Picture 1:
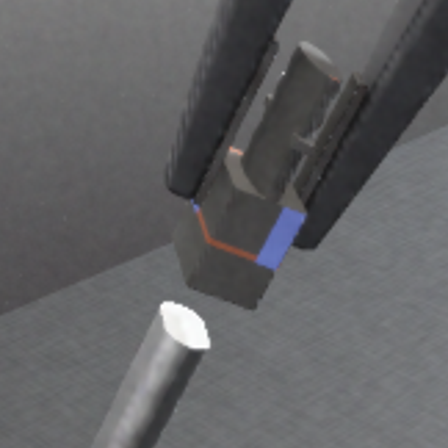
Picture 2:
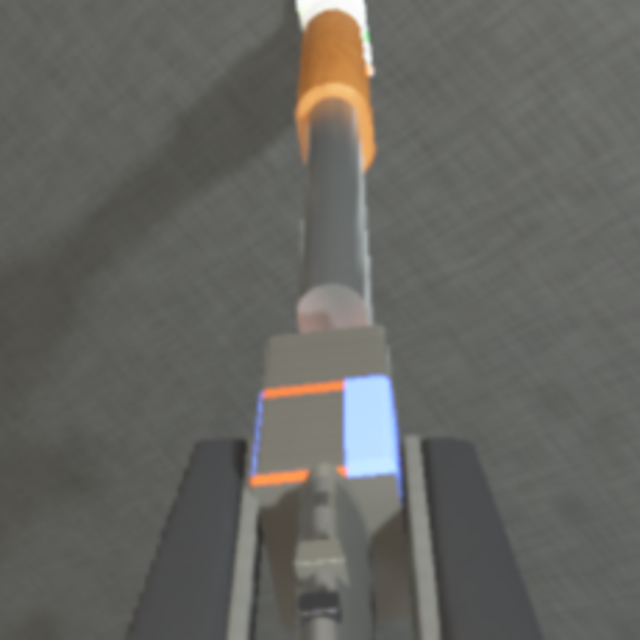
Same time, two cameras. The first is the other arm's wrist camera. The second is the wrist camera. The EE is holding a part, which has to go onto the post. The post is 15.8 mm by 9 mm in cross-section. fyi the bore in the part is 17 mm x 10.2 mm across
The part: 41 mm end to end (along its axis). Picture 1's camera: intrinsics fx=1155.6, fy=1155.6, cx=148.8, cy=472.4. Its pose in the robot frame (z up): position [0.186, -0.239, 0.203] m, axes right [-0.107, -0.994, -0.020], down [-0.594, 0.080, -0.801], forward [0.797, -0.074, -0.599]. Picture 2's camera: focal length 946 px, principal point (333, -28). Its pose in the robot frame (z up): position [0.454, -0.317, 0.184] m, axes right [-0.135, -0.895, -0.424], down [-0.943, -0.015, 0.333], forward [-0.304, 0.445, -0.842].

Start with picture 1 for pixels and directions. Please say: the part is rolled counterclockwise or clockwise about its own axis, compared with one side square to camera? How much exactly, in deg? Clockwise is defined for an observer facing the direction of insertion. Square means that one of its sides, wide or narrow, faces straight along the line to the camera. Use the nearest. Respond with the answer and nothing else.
Counterclockwise, 19.9°

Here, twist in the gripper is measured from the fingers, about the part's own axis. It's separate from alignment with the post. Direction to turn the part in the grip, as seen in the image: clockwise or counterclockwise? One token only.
clockwise

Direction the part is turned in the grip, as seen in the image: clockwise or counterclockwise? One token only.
counterclockwise

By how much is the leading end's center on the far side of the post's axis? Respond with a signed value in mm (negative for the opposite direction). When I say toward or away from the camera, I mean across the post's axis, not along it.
0.1
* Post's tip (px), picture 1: (184, 325)
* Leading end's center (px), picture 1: (212, 273)
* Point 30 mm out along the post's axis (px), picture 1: (258, 181)
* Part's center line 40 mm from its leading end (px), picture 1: (318, 64)
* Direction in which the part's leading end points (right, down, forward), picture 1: [-0.41, 0.76, 0.51]
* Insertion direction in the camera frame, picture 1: [-0.41, 0.76, 0.51]
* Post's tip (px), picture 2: (335, 335)
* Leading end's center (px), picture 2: (336, 401)
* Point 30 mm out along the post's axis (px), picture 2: (335, 539)
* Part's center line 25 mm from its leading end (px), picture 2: (336, 601)
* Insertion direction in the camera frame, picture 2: [0.00, -0.31, 0.95]
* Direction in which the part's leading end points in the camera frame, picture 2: [0.00, -0.31, 0.95]
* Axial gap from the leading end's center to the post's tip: 11.5 mm
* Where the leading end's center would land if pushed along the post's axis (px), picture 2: (336, 335)
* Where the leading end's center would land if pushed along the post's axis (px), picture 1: (185, 325)
